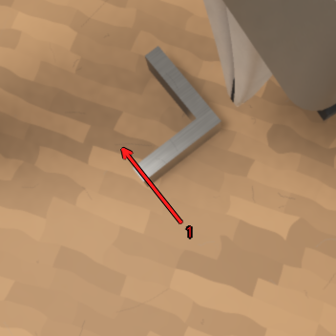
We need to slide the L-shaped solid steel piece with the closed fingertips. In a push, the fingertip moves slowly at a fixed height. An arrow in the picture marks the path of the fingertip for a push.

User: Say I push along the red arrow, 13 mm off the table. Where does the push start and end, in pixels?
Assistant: From (180, 222) to (123, 149)

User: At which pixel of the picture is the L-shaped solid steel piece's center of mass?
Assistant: (178, 120)

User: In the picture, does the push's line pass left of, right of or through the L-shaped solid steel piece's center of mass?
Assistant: Left of it

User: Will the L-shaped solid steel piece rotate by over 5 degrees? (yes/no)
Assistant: yes
